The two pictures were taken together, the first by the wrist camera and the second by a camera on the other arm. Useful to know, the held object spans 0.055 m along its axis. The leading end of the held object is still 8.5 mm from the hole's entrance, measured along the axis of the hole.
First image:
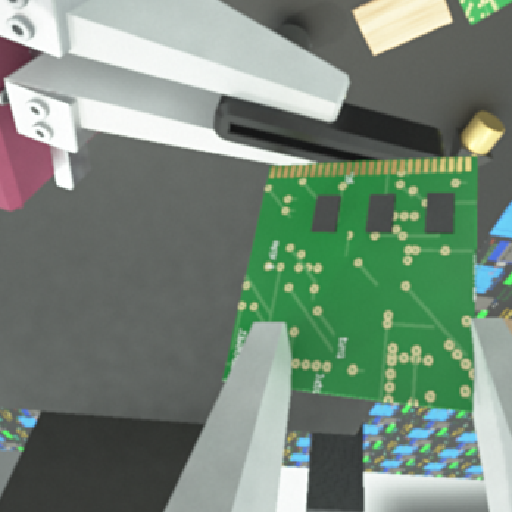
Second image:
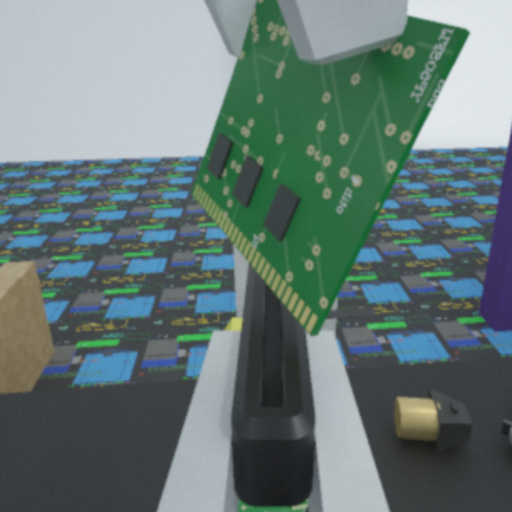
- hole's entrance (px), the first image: [333, 153]
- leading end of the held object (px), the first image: [366, 162]
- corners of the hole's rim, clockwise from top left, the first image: [229, 123], [430, 172], [425, 180], [228, 132]
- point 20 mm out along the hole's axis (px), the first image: [329, 206]
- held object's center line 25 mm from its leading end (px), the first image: [355, 255]
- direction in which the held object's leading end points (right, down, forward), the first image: [0.12, -0.90, 0.41]
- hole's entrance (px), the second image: [272, 302]
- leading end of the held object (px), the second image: [241, 251]
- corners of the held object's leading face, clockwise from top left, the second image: [191, 195], [197, 196], [314, 333], [308, 334]
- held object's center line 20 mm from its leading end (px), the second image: [273, 172]
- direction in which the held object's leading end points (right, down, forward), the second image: [-0.36, 0.88, 0.32]
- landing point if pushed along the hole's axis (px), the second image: [242, 284]
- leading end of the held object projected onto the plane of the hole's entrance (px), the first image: [366, 141]
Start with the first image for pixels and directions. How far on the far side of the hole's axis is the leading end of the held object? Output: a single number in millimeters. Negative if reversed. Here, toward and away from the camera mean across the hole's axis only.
-5
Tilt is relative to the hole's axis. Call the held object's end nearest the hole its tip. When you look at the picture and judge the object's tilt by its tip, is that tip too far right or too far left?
The tip is too far right.
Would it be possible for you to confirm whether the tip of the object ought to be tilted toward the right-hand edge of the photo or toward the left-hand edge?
It ought to be tilted toward the left-hand edge.
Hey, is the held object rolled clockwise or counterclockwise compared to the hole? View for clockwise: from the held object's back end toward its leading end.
counterclockwise
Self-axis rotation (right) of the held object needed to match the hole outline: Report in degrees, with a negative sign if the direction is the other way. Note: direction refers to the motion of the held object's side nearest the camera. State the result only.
34.3
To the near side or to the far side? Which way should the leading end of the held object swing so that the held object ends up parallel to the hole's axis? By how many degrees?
far side, 20.3°
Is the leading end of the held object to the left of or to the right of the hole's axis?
right
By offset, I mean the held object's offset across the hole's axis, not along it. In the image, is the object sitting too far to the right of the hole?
Yes
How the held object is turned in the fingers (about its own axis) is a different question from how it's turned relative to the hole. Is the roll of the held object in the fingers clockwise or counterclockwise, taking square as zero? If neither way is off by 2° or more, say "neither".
counterclockwise
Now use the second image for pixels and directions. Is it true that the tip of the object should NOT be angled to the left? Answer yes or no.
yes
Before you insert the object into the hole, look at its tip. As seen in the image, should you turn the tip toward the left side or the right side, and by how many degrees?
The right side, 21.1 degrees
